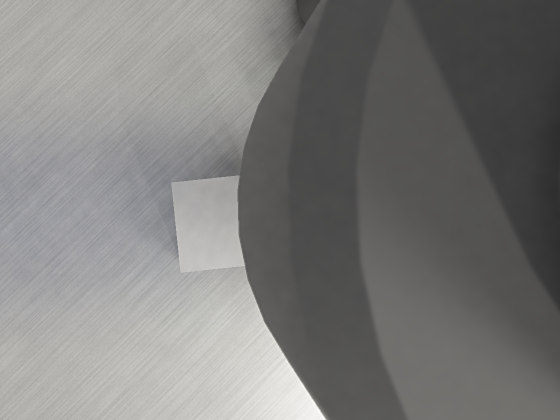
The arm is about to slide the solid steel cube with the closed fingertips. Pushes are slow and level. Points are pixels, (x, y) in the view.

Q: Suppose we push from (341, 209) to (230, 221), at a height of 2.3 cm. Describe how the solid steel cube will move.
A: It slides along with almost no turn.

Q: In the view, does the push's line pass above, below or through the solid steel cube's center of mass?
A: Through it

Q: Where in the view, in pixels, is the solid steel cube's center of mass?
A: (218, 221)
